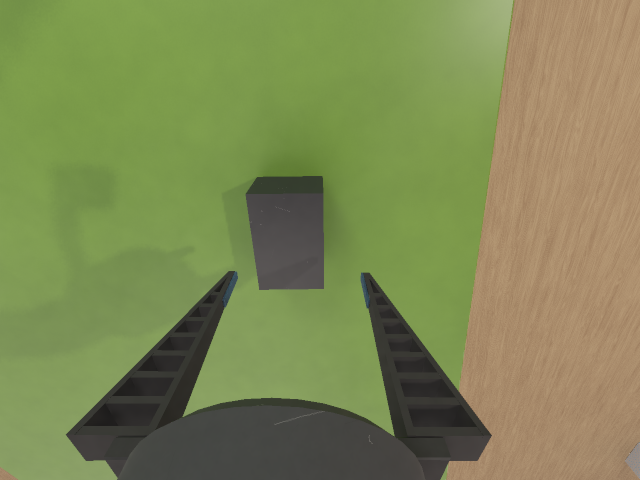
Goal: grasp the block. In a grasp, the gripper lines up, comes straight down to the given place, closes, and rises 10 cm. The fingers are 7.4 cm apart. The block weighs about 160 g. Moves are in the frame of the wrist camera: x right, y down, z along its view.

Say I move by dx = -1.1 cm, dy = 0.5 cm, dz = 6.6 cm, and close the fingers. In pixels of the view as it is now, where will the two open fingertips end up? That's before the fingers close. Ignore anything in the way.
(247, 270) and (335, 271)

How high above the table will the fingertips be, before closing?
2.8 cm

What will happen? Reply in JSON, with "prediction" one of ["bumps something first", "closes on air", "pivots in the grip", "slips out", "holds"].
{"prediction": "holds"}

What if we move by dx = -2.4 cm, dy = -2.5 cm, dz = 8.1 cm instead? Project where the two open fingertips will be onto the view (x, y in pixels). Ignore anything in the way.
(237, 235) and (320, 236)

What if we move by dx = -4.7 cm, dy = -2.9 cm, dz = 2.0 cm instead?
(177, 227) and (287, 228)
